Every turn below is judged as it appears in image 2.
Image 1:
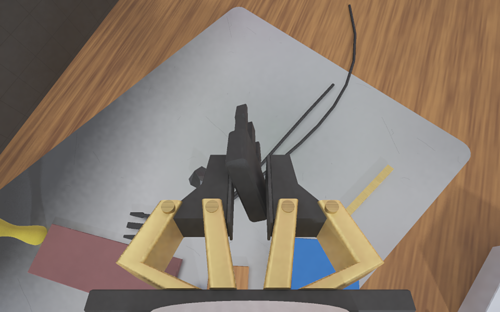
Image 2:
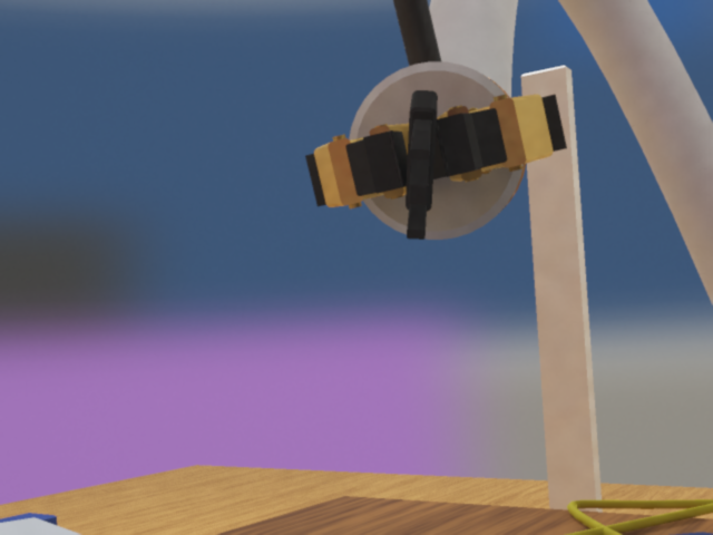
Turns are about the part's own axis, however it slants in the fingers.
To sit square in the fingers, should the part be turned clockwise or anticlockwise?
anticlockwise
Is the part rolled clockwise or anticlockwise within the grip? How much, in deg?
17 degrees clockwise
